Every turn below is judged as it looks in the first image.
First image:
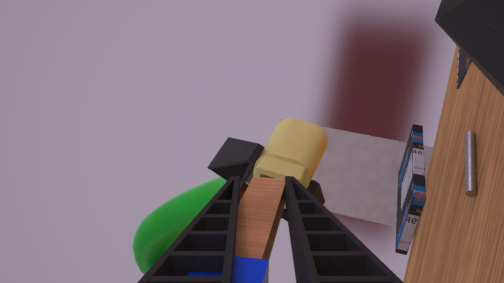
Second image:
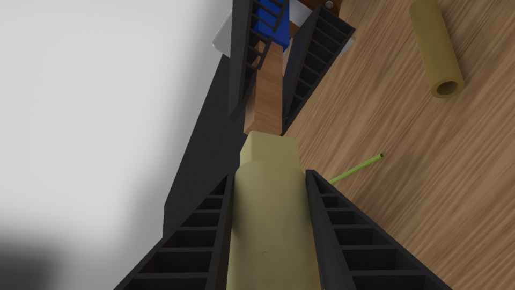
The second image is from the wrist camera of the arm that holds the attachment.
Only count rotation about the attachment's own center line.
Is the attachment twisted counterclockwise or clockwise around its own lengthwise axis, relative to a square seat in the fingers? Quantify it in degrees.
counterclockwise, 18°
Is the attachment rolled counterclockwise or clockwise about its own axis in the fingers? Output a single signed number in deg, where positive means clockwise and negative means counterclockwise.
-18
